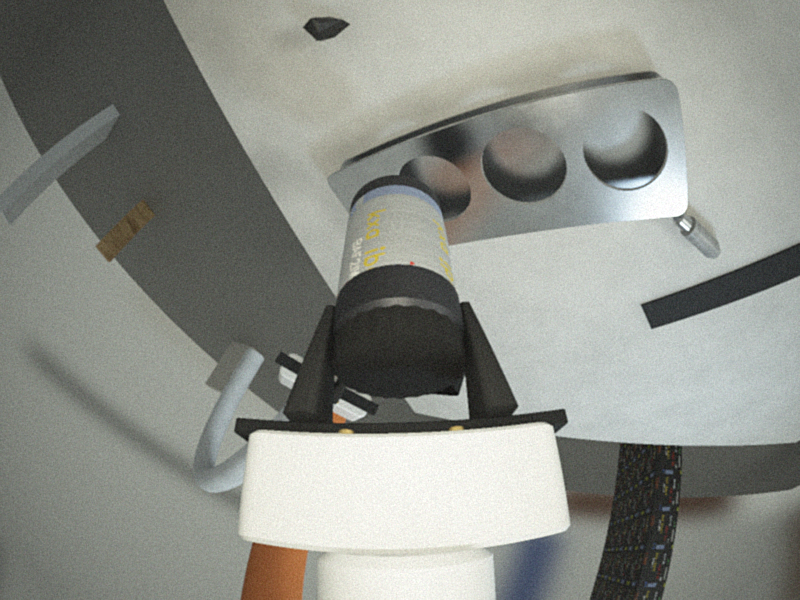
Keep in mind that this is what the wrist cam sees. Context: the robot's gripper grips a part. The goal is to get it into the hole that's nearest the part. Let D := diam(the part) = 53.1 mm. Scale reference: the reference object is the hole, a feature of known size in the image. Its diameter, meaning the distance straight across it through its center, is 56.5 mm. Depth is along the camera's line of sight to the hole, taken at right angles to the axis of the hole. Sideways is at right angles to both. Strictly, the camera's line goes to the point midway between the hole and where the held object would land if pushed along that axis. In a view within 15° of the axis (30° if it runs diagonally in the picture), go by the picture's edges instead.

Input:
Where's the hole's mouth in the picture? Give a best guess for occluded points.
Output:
[432, 190]
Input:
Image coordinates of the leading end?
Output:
[395, 213]
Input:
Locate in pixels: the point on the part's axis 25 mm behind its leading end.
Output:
[395, 239]
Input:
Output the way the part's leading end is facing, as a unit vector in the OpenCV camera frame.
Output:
[-0.02, -0.78, 0.63]
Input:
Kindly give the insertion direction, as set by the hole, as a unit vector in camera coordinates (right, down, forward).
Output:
[0.35, -0.76, 0.55]
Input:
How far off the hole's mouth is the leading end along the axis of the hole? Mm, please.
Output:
52.4 mm
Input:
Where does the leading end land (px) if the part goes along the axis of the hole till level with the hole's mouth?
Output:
[421, 172]
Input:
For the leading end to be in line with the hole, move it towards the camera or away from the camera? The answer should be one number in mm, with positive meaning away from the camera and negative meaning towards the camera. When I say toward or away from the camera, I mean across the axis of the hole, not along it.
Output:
9.0
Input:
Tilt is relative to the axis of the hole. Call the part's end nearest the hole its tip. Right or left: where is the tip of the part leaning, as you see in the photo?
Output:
left
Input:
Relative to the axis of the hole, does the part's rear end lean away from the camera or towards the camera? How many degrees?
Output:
11° towards
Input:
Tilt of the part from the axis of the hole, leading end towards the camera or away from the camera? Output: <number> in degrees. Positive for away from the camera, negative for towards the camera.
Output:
11
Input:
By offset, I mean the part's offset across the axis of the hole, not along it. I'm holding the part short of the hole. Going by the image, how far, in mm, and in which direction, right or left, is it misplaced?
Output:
13.4 mm, left
